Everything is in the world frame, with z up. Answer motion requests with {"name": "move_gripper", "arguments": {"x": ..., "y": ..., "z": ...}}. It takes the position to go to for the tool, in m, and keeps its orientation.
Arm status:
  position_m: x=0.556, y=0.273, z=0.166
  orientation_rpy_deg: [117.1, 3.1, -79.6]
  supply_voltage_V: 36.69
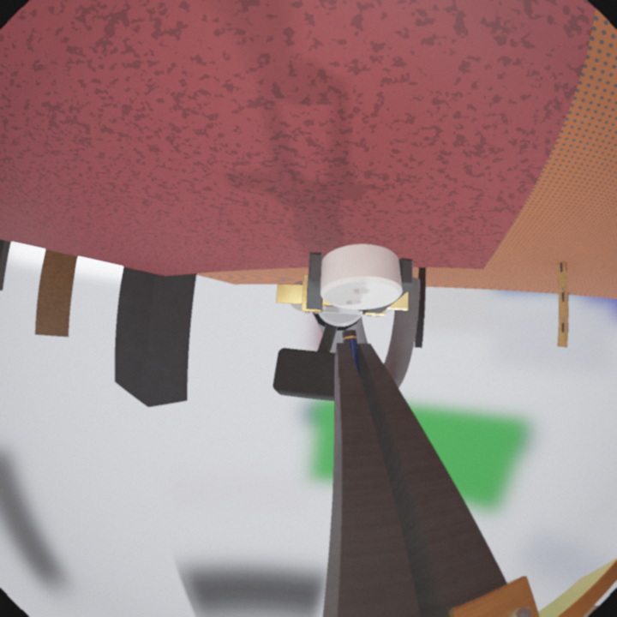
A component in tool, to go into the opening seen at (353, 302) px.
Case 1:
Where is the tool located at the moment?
x=0.556, y=0.273, z=0.166

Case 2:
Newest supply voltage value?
36.69 V
